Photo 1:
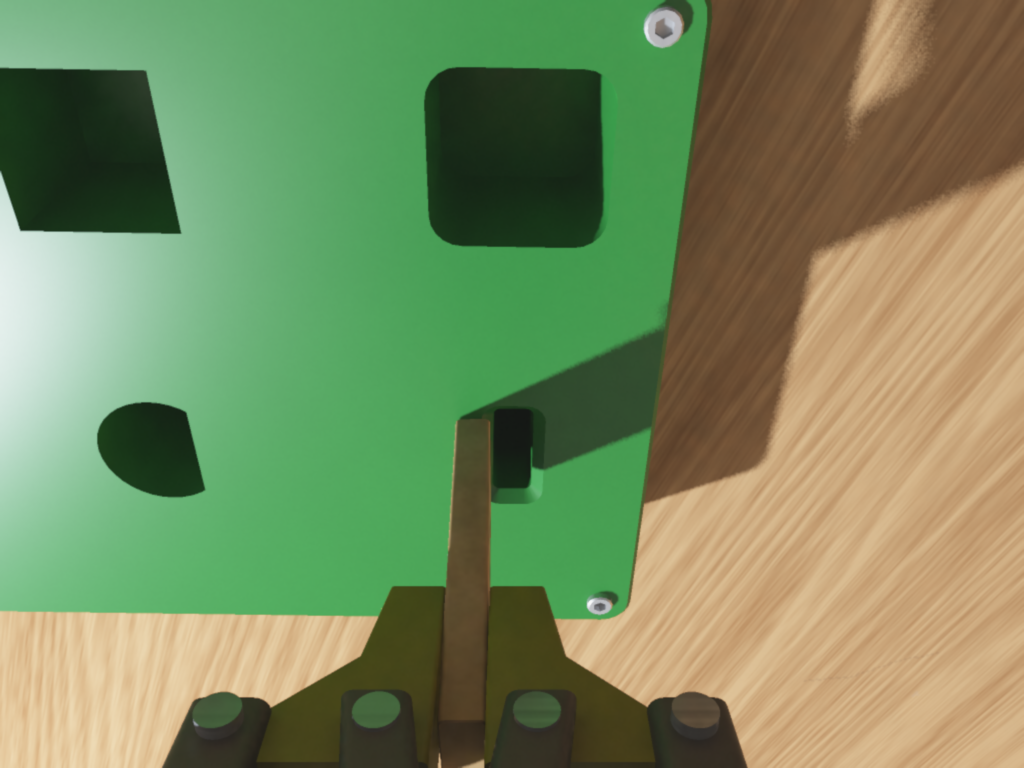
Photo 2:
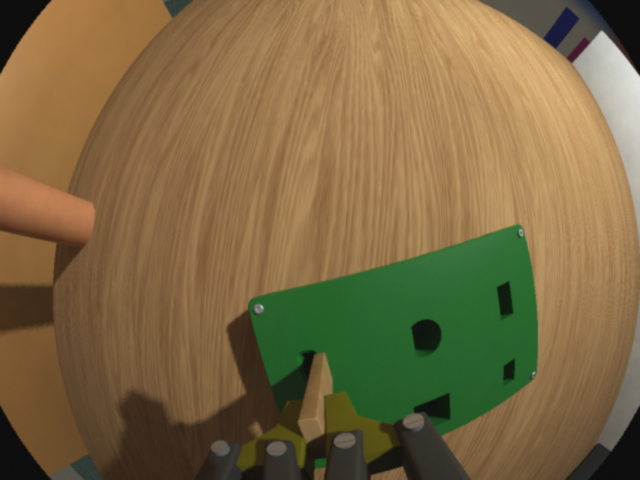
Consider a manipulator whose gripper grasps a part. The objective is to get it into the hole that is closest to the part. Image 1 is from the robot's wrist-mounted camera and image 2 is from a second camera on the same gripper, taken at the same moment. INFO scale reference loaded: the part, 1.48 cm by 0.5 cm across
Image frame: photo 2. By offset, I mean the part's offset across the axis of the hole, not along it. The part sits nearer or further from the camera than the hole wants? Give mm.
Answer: Nearer, 2 mm.

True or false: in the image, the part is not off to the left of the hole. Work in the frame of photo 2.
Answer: True
